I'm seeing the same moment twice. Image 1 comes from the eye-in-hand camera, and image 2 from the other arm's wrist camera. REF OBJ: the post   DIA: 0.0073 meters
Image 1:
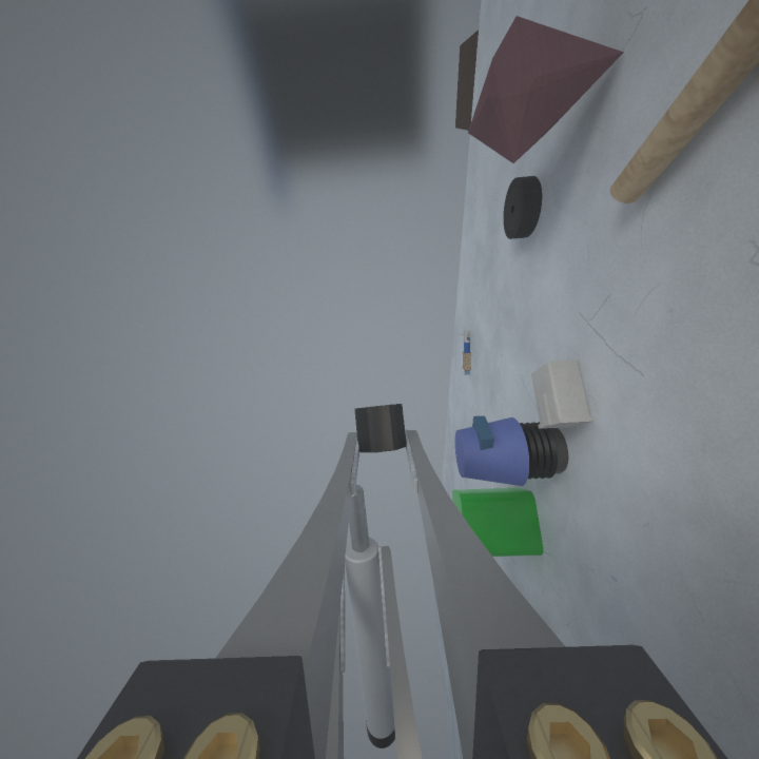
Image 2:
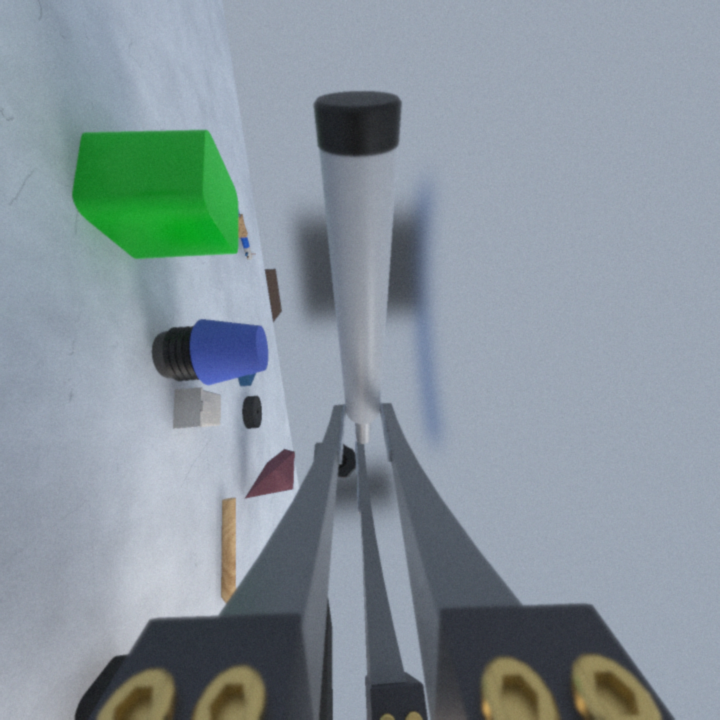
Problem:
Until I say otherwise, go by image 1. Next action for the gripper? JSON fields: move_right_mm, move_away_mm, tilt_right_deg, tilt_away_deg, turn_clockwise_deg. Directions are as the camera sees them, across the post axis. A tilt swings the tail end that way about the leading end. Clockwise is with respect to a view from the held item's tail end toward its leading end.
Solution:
{"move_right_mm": -12.6, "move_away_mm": 5.0, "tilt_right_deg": 0, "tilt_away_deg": -18, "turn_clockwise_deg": 0}
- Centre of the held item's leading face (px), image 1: (382, 449)
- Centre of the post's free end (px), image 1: (353, 488)
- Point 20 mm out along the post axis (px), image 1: (348, 441)
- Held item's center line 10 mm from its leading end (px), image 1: (379, 422)
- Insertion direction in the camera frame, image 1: [0.09, 0.97, 0.21]
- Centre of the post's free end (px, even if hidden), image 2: (363, 438)
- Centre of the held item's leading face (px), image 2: (339, 460)
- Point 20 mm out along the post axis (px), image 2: (363, 454)
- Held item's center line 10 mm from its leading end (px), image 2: (341, 461)
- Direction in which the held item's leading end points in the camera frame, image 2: [-0.02, -0.38, -0.92]
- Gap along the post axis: 17 mm
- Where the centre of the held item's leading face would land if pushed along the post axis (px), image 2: (337, 446)
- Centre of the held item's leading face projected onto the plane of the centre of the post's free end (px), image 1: (386, 490)

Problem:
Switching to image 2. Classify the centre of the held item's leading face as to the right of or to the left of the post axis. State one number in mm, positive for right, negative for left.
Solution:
-13

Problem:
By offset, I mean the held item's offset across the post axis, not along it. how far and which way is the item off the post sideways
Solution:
13 mm left
